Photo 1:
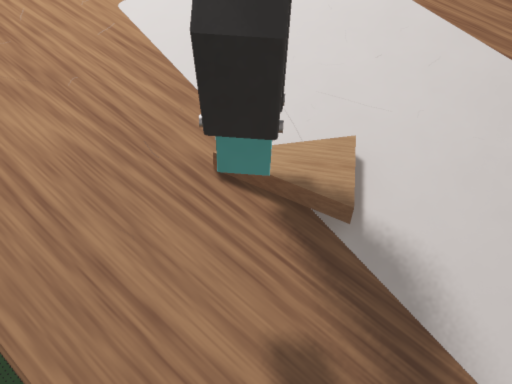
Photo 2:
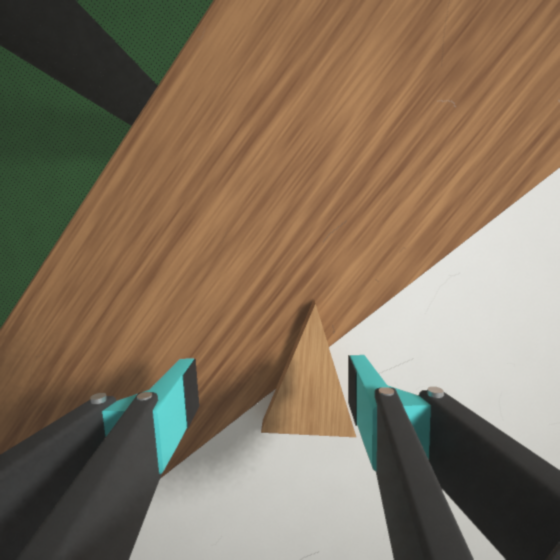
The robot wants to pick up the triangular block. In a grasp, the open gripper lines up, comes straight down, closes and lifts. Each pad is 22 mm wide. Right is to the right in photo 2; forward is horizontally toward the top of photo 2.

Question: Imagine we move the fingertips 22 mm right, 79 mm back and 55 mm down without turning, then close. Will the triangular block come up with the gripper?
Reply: No.

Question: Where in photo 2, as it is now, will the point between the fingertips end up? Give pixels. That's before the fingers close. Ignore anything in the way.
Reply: [312, 460]

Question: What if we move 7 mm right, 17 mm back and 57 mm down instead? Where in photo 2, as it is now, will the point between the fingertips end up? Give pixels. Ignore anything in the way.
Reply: [289, 365]

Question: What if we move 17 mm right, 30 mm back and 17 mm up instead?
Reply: [313, 470]

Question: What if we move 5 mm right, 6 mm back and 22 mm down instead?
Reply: [283, 372]

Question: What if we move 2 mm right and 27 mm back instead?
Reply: [277, 437]

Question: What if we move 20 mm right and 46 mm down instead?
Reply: [312, 344]

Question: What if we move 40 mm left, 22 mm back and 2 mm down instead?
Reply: [183, 422]

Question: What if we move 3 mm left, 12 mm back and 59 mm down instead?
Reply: [272, 356]
